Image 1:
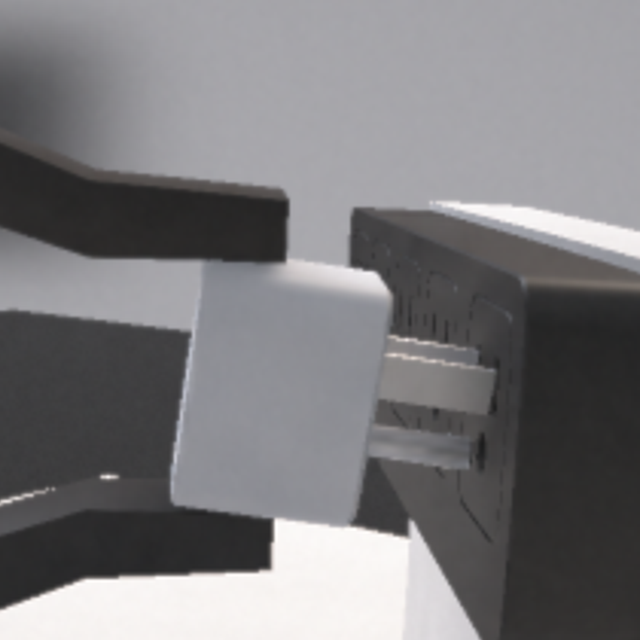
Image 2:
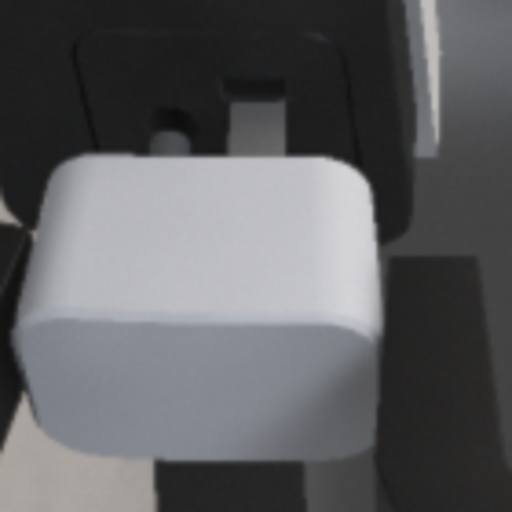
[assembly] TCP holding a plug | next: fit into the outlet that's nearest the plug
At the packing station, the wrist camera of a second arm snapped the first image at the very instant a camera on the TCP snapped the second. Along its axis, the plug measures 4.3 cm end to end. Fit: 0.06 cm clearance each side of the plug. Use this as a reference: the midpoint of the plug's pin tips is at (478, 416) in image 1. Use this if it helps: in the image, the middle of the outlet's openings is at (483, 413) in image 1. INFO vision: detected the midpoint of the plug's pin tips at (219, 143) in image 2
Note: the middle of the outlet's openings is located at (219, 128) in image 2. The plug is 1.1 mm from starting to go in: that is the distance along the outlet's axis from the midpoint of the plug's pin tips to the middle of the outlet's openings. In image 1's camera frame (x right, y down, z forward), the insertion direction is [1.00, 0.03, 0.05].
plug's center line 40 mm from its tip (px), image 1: (205, 375)
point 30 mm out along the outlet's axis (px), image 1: (279, 407)
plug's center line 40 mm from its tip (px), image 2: (204, 378)
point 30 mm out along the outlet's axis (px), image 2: (174, 294)
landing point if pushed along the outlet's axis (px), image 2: (220, 137)
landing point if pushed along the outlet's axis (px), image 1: (485, 416)

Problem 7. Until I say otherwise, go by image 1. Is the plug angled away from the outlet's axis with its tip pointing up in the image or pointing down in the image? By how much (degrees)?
down, 6.5 degrees

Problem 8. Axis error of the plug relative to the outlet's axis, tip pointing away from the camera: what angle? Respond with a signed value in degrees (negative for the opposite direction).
1.2

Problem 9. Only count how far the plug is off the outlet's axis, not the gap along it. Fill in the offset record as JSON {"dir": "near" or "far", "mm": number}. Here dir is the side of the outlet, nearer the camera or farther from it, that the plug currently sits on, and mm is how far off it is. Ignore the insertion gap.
{"dir": "near", "mm": 2}

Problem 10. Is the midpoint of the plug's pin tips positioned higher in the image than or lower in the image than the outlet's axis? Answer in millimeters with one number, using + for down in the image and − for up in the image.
0

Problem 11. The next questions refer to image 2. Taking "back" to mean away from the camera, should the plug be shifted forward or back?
forward

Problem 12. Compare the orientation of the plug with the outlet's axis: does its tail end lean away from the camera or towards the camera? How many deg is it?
towards, 2.1 degrees

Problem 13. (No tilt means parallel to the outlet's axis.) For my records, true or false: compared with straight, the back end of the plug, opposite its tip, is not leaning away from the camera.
True

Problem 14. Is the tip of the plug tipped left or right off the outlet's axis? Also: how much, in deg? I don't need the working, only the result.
left, 6.2 degrees

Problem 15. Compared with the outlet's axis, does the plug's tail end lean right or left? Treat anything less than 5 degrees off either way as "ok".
right
